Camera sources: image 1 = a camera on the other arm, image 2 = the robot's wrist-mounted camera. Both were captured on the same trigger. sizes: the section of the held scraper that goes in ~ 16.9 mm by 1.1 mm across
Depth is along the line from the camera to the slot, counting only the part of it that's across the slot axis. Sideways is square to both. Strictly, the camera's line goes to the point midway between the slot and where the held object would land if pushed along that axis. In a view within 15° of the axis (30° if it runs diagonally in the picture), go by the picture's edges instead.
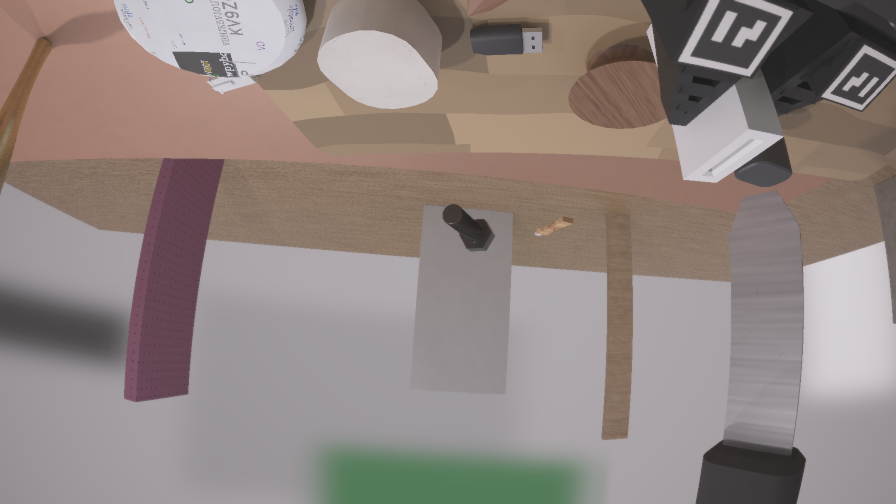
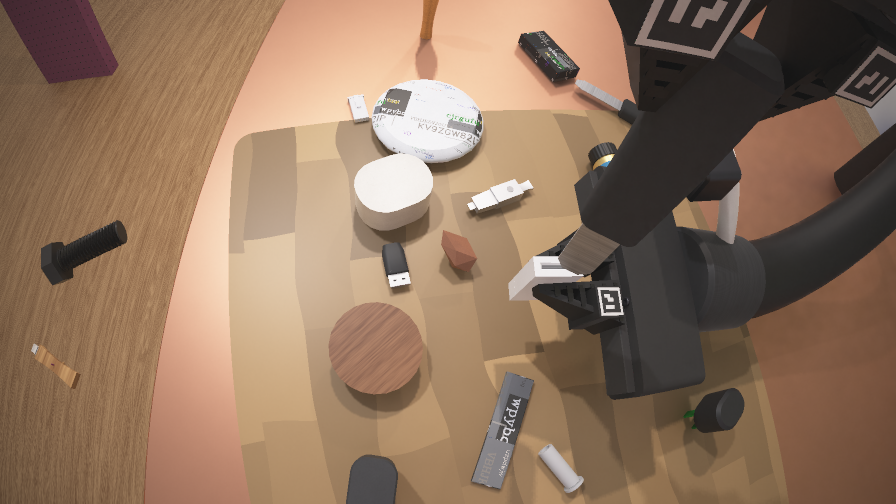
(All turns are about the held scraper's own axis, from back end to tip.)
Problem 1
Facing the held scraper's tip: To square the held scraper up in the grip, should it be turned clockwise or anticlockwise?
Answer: Clockwise
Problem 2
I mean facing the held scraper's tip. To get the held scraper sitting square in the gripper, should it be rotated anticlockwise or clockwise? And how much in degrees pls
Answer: Clockwise, 27°
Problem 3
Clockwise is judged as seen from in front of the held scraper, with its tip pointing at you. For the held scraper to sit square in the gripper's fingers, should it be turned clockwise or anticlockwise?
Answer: Clockwise
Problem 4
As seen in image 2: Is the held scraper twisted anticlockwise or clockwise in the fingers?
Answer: Clockwise
